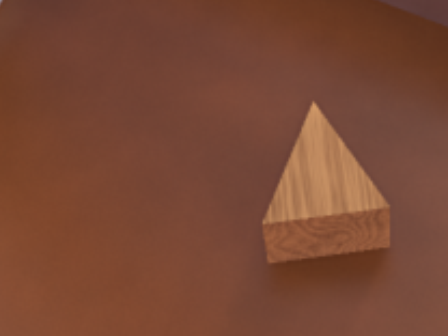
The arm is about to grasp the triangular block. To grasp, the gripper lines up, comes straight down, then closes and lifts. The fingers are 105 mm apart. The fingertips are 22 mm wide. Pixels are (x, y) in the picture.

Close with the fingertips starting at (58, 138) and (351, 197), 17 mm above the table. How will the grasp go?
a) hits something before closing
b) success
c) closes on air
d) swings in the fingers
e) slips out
a
